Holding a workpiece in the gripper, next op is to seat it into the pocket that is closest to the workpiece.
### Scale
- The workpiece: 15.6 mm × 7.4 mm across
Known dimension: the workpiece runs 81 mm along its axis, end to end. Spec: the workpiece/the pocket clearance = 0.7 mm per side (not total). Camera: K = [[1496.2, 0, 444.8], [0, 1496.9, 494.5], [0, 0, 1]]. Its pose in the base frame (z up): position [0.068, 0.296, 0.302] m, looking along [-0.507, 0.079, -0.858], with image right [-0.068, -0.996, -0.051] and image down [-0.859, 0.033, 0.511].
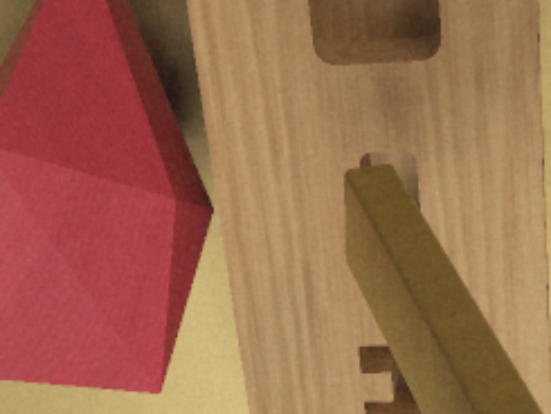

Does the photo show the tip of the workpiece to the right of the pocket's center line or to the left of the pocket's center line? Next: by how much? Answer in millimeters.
2.8 mm left

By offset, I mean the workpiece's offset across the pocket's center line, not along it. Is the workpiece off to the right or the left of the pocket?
It's off to the left.

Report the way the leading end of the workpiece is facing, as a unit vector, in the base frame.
[0.17, 0.33, -0.93]

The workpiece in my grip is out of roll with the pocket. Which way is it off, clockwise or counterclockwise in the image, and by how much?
Clockwise, by 4°.

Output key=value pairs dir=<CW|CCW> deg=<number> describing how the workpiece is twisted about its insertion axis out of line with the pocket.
dir=CW deg=4

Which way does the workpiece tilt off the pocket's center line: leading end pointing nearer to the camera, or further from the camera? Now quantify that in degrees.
3° nearer

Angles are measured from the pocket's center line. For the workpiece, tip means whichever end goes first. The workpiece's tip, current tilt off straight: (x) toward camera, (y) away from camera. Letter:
x

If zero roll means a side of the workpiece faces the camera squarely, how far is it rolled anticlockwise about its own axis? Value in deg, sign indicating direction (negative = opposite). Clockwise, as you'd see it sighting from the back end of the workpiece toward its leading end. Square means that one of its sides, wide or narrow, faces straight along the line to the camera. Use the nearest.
-25

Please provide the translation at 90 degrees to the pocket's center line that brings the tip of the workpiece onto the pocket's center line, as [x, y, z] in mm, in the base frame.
[-5.7, -1.0, 0.0]

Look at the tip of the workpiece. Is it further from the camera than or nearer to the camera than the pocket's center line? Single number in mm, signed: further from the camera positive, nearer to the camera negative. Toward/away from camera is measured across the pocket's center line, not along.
-5.1

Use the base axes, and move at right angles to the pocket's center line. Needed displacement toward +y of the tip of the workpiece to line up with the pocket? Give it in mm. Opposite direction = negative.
-1.0

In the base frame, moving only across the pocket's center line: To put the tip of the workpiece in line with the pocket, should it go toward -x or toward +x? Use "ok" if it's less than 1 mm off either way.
-x

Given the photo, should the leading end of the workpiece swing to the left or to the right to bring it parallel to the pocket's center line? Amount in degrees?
22° right

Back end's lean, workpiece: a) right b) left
a
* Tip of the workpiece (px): [369, 215]
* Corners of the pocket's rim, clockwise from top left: [358, 153], [415, 150], [424, 255], [368, 257]
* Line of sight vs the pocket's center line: 20°
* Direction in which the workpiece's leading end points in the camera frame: [-0.30, -0.61, 0.73]
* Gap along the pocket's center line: 20.1 mm
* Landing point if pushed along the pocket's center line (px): [382, 169]
